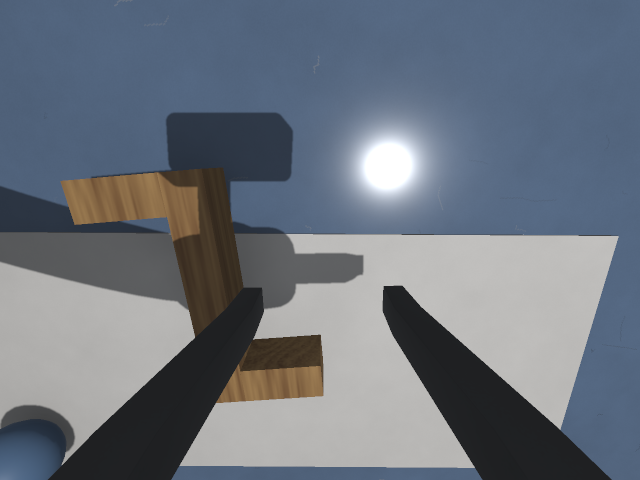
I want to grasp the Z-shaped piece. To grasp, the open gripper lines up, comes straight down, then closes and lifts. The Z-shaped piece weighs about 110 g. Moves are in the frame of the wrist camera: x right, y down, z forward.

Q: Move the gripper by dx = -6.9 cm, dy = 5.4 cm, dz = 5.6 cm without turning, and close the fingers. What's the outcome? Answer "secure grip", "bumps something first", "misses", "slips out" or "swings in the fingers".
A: bumps something first

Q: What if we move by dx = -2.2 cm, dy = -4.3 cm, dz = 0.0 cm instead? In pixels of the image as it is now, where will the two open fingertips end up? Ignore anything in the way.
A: (220, 215) and (340, 213)

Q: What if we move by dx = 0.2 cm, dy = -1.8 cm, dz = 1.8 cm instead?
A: (273, 262) and (379, 261)

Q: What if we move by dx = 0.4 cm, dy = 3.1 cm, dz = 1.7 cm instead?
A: (276, 347) and (383, 346)

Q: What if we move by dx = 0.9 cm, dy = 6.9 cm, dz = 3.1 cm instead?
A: (287, 400) and (385, 399)

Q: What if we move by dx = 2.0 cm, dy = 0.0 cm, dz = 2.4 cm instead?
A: (304, 291) and (406, 290)

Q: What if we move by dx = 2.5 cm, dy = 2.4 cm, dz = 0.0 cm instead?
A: (312, 347) and (431, 346)

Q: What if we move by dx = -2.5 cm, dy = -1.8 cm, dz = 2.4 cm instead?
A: (229, 261) and (331, 259)
